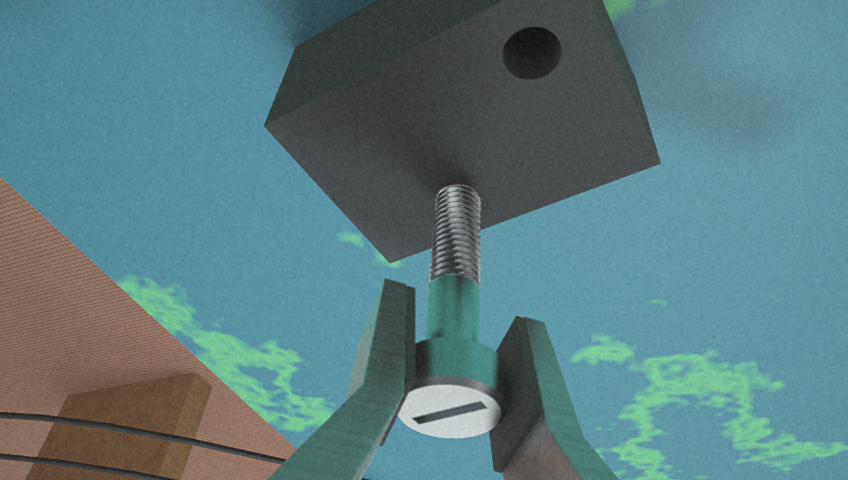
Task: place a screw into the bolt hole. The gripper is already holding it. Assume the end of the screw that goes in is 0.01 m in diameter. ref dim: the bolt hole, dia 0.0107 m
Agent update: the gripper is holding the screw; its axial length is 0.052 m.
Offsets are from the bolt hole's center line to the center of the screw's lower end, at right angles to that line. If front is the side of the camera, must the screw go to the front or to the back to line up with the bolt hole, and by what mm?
To the front, 32.8 mm.
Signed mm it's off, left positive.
14.9 mm
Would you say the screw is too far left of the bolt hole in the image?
Yes
